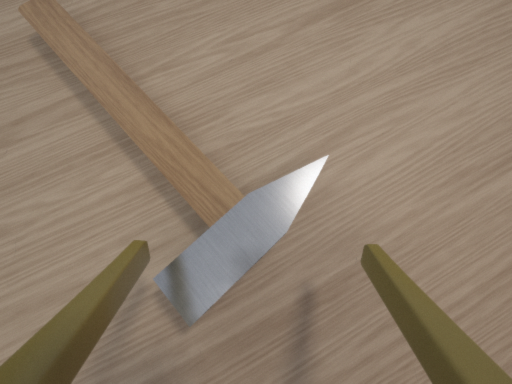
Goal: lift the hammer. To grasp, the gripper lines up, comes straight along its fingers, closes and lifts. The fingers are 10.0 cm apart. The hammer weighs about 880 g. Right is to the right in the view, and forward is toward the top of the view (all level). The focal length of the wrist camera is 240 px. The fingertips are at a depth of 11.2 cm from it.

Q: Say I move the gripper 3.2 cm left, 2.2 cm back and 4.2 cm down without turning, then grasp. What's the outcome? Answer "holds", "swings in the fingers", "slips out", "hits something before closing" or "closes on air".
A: slips out

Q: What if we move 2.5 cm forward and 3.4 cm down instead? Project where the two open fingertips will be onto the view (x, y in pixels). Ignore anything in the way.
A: (176, 212) and (334, 215)
